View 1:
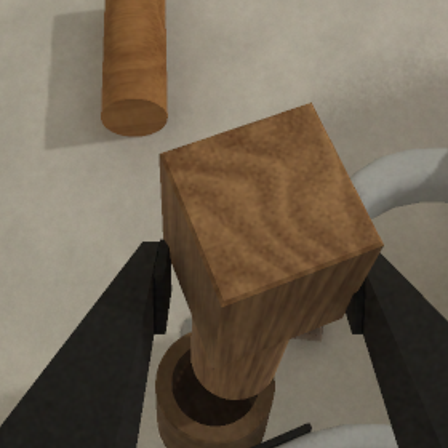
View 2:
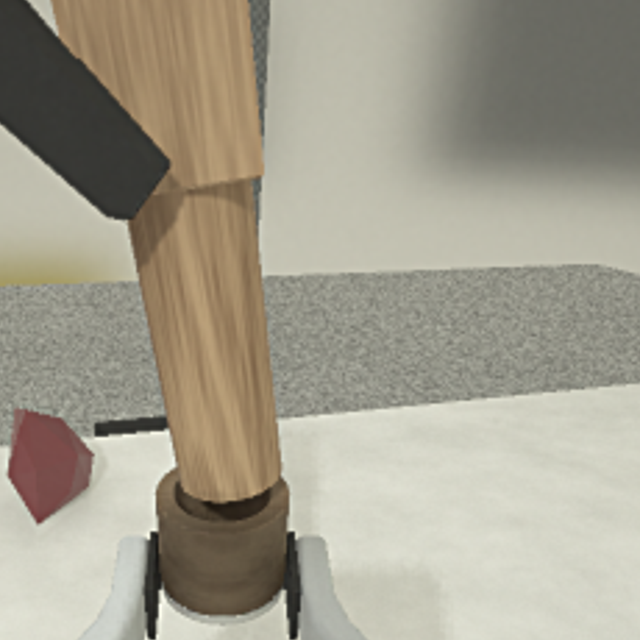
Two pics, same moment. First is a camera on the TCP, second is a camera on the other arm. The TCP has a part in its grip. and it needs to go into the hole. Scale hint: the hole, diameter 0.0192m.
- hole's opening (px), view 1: [215, 382]
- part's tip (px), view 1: [234, 354]
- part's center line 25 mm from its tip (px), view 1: [241, 322]
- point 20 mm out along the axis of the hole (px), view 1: [219, 346]
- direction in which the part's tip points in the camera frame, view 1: [-0.04, 0.47, 0.88]
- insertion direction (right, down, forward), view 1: [-0.04, 0.60, 0.80]
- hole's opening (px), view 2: [222, 491]
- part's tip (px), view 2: [230, 472]
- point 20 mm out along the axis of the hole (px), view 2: [222, 399]
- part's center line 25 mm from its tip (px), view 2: [210, 341]
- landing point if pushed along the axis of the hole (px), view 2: [230, 506]
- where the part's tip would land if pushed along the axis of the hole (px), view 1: [232, 368]

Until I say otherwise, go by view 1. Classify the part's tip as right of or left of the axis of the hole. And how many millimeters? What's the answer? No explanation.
right, 3.5 mm

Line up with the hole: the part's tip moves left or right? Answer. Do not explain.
left

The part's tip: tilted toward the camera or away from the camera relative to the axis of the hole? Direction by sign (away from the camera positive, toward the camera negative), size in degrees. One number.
9

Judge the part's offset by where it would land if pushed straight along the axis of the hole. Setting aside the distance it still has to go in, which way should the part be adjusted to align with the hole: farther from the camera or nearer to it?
Nearer

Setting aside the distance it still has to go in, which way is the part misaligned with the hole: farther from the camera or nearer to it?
Farther

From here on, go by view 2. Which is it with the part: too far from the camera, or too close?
Too close to the camera, 4.8 mm.
